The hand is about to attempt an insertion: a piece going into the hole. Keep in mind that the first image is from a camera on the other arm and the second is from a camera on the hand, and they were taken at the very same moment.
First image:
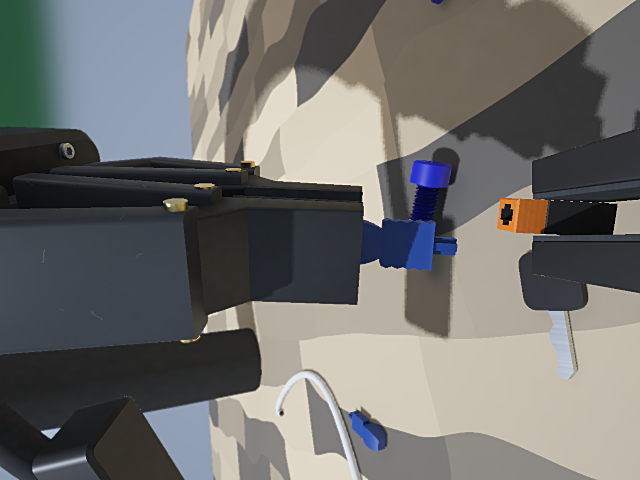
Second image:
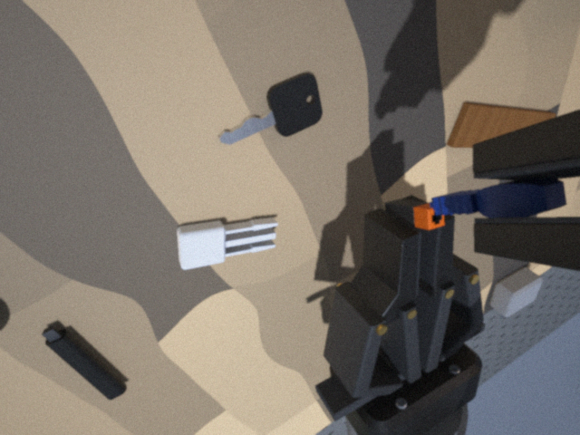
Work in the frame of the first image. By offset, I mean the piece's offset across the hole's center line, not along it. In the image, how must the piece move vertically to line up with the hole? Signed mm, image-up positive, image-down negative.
+8.4 mm
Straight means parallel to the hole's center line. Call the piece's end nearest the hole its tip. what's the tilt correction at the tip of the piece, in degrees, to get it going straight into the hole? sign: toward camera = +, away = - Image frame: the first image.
-9°
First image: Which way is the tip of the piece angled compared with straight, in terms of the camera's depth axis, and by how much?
Toward the camera, 9°
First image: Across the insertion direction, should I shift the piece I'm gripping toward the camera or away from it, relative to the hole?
I should shift it toward the camera.
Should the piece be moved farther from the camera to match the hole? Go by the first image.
No
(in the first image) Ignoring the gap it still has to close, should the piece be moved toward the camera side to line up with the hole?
Yes
